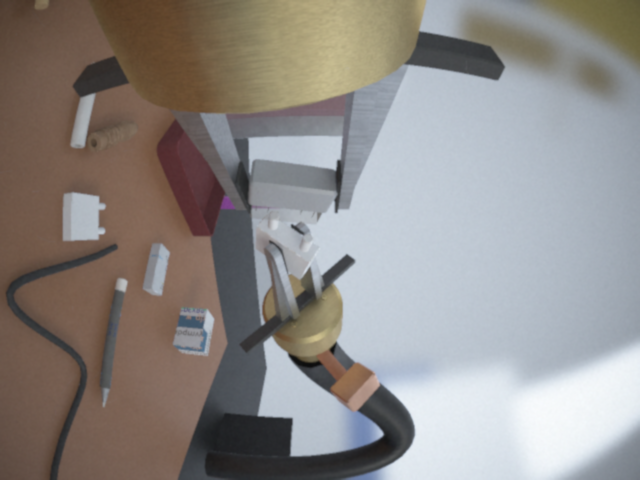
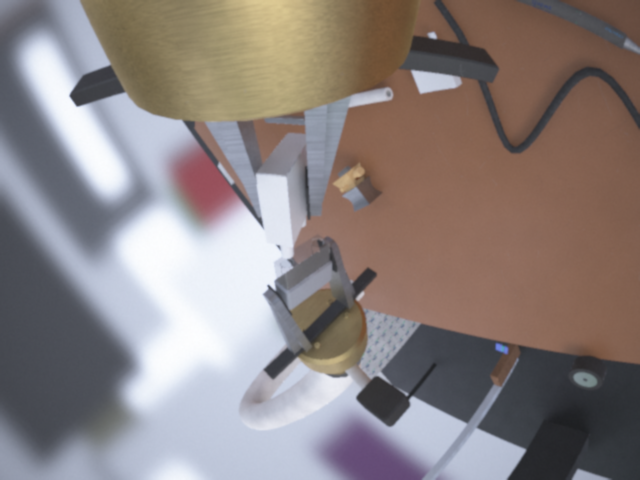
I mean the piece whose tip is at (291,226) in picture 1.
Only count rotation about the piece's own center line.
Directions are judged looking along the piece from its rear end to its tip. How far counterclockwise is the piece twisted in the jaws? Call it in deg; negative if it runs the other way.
-14
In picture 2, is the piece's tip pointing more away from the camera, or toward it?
away
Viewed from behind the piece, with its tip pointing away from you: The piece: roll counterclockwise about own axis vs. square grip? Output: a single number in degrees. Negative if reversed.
-14
